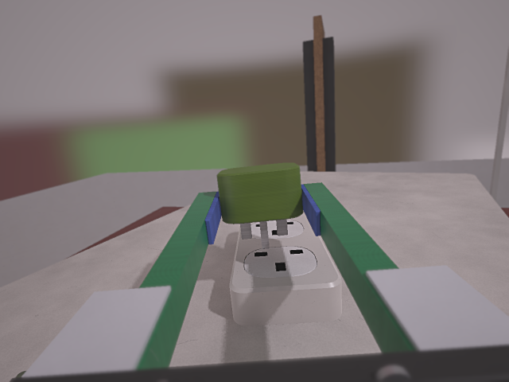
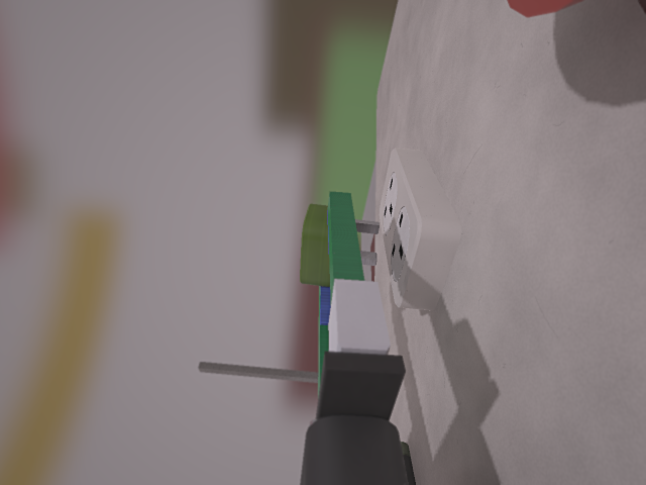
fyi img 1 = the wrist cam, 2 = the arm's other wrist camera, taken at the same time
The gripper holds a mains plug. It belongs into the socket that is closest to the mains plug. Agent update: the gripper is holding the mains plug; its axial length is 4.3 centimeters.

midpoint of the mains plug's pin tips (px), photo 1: (265, 241)
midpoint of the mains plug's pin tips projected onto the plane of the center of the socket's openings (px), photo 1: (266, 260)
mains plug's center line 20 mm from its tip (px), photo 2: (343, 248)
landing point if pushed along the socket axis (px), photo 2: (396, 254)
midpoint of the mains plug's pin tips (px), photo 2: (376, 252)
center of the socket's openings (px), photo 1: (279, 260)
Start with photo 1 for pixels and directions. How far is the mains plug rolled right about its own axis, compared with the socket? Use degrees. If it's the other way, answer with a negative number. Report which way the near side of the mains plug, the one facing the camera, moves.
1.0
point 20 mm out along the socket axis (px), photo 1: (277, 228)
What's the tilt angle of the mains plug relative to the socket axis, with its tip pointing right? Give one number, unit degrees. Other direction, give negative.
1.2
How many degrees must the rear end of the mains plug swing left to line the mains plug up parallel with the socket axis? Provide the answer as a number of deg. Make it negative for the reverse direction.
-1.2
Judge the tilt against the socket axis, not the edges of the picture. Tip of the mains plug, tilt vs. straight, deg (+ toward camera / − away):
4.1°
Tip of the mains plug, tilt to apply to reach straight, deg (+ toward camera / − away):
-4.1°
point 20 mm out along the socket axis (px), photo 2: (365, 240)
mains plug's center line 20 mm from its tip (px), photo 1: (261, 208)
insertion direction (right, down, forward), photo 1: [0.09, 0.96, 0.25]
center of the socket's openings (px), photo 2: (399, 244)
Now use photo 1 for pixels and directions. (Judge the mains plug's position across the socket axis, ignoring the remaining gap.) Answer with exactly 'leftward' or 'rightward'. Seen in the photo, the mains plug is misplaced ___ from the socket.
leftward
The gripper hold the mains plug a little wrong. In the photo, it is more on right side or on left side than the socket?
Left side
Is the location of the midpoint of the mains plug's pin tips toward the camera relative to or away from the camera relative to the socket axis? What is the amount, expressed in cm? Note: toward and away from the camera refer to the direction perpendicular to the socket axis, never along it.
0.07 cm away
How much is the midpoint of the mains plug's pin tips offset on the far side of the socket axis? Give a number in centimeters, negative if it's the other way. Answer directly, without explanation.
0.07
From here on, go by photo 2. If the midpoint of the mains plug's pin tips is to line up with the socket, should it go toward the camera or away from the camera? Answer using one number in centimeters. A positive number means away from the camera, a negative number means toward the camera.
-0.48
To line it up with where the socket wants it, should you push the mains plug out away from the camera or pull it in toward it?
Pull in
